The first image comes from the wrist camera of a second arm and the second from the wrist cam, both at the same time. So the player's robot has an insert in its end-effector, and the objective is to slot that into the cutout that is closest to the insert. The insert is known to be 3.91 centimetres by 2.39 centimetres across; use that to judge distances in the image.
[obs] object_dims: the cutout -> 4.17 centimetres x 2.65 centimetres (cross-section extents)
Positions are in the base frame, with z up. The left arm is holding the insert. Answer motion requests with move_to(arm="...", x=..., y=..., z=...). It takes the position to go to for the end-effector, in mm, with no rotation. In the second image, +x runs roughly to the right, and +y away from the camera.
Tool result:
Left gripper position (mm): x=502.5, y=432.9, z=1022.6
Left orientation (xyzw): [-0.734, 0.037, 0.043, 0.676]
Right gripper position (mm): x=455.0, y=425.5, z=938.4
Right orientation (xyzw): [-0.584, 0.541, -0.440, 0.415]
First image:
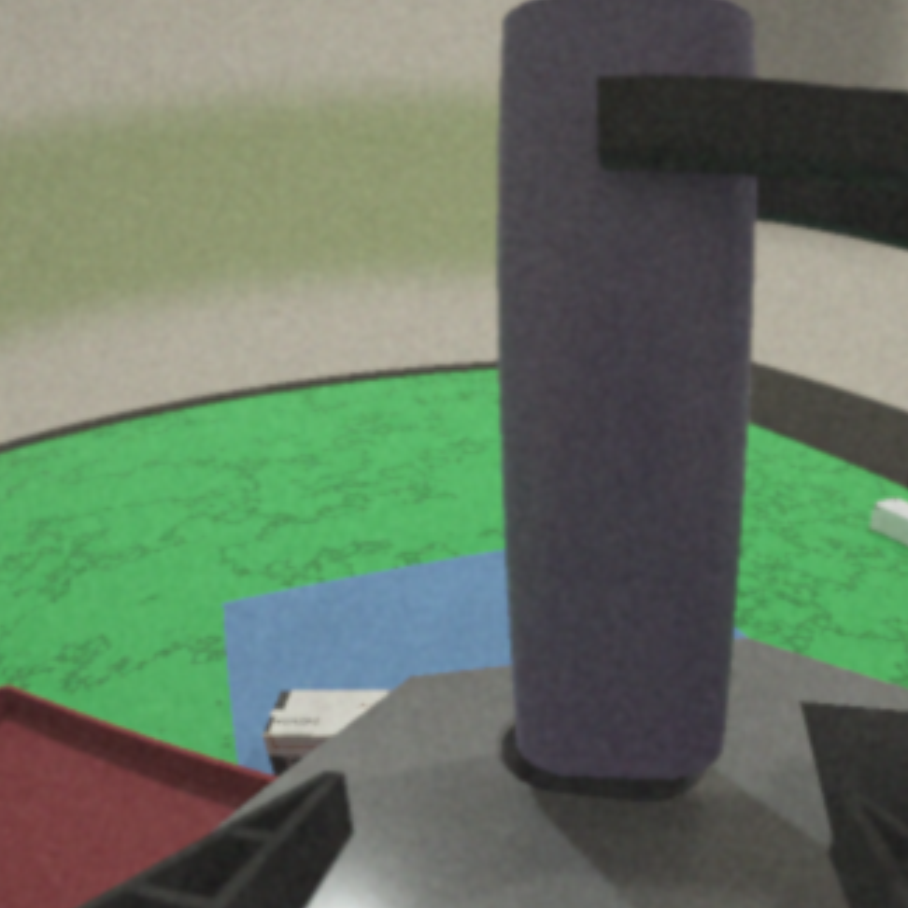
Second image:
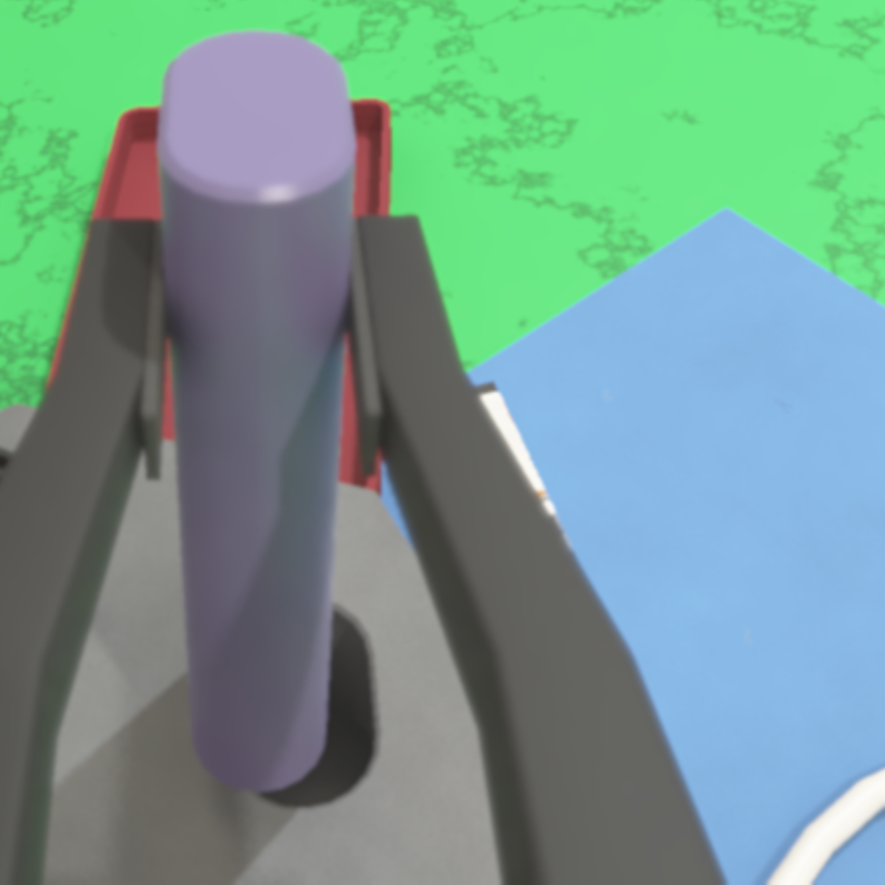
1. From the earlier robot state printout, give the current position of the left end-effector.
x=502.5, y=432.9, z=1022.6

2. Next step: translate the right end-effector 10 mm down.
move_to(arm="right", x=455.0, y=425.5, z=928.4)
